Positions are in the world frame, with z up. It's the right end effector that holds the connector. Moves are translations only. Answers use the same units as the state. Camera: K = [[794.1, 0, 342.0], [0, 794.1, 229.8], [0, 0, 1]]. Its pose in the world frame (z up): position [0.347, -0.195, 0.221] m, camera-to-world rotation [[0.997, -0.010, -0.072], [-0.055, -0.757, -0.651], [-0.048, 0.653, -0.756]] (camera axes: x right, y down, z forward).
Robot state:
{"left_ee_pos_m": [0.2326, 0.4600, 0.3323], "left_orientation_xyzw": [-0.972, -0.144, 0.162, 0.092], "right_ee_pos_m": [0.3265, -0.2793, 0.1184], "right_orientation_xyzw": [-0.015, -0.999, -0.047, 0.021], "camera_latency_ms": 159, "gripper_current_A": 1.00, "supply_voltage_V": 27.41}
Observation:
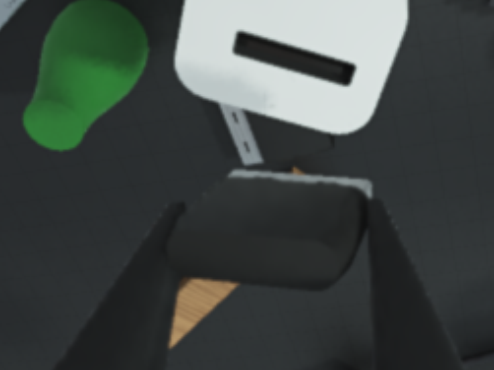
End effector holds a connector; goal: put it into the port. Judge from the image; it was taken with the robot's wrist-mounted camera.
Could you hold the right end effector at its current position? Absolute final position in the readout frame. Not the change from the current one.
[0.3265, -0.2793, 0.1184]

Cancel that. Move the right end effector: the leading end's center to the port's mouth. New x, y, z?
[0.3225, -0.2726, 0.0815]
